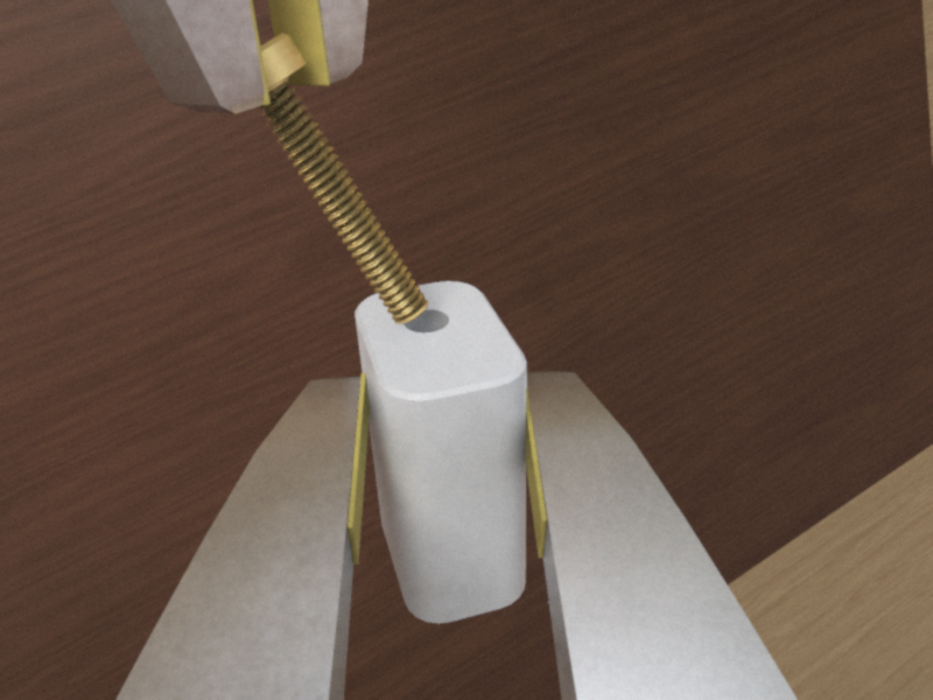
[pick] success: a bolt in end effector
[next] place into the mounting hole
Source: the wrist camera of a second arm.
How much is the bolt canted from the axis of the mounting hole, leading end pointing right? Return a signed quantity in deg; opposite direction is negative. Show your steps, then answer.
Leading end at [412, 313]
30 mm back along its center line: [297, 132]
If it were straight, that would be at [395, 109]
The difference has a component of 101.5 px left
At about 7.73 px/mm, that's 101.5 / 7.73 = 13.1 mm
Its tail end leans asin(13.1 / 30) = 26° that way, so its leading end points right
Answer: 26

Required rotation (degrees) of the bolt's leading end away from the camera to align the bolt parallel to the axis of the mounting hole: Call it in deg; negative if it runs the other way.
8

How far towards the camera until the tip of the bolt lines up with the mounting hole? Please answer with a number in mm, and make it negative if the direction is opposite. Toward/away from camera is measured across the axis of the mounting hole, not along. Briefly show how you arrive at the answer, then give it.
Leading end at [412, 313], mounting hole at [426, 320]
Gap along the axis ≈ 1.6 mm
Pushed straight in, it lands at [413, 322]
Its miss has a component of 0.7 px closer to the camera
Scale that way ≈ 3.41 px/mm
Offset = 0.7 / 3.41 = 0.2 mm
Answer: -0.2
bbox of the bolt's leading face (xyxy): [395, 301, 429, 324]
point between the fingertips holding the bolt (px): [276, 93]
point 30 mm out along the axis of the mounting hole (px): [411, 120]
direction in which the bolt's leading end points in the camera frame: [0.48, 0.78, 0.40]
